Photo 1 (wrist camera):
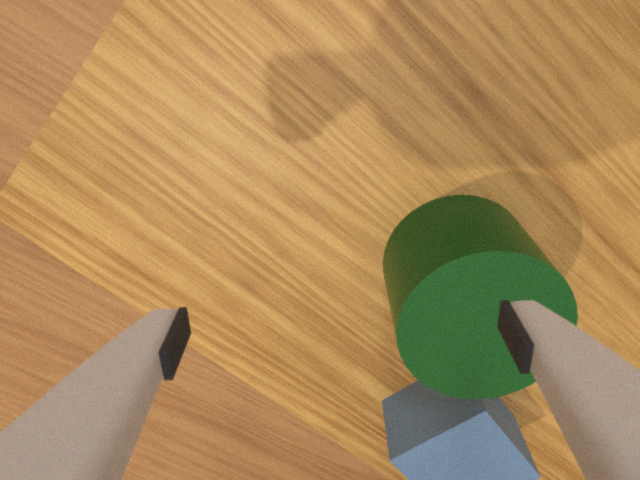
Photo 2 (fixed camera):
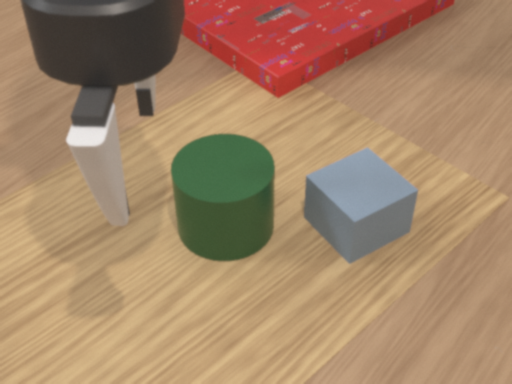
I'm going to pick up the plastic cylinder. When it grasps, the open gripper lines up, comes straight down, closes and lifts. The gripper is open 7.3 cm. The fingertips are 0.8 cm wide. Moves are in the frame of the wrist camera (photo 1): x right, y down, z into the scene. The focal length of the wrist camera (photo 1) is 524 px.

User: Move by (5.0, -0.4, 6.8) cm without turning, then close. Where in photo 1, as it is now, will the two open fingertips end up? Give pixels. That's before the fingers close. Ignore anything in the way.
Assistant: (372, 280) and (573, 275)

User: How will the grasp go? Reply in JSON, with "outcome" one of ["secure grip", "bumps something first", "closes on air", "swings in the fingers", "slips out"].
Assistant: {"outcome": "secure grip"}
